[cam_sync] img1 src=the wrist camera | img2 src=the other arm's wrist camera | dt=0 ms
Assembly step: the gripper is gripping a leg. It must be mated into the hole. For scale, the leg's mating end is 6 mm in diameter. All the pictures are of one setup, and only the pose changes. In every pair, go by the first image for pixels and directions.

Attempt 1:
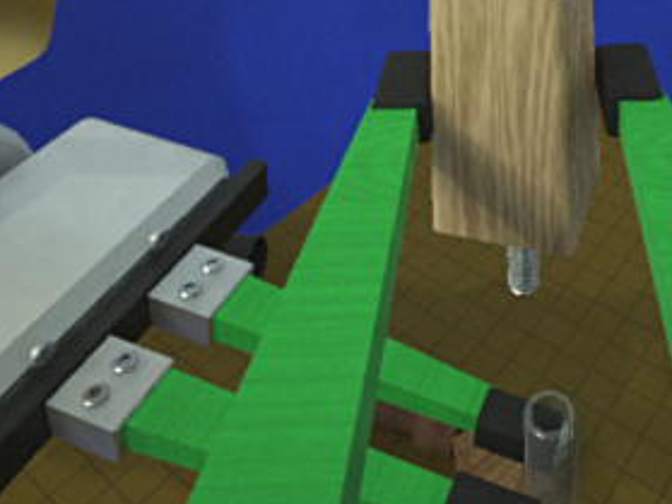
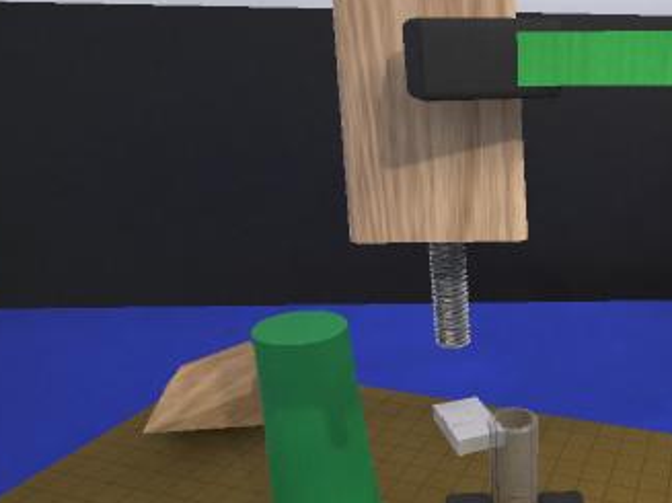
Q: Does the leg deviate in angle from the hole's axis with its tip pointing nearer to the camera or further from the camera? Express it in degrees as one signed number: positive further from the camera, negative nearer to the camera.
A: 0

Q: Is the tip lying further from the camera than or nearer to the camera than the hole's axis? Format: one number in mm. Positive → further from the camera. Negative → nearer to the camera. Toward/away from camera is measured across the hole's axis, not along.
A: 12.0
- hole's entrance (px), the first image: [550, 412]
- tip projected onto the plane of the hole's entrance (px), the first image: [526, 358]

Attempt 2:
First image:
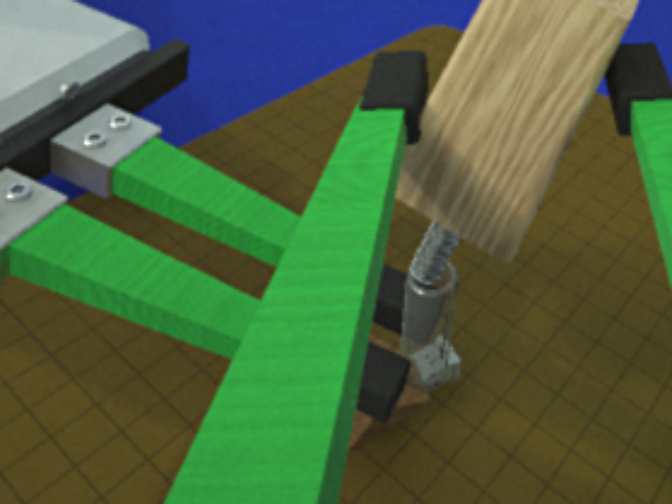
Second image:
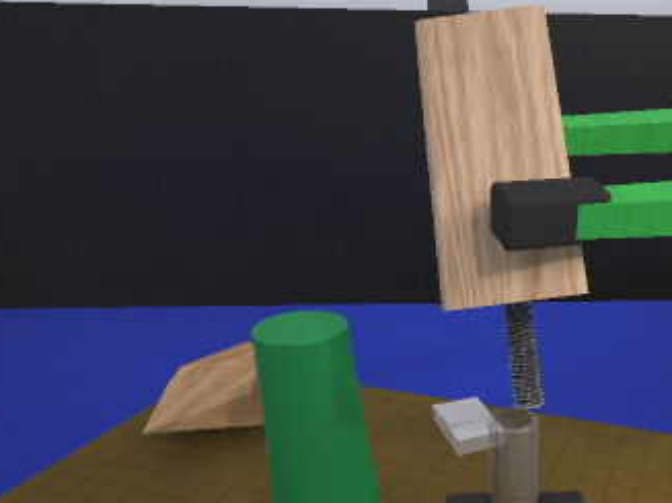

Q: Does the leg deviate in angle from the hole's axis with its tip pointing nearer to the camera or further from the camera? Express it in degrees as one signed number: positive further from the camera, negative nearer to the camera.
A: -1

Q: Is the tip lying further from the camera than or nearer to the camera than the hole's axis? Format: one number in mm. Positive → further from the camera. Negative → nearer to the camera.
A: -2.7
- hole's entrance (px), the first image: [432, 274]
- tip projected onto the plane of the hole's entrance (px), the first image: [423, 285]
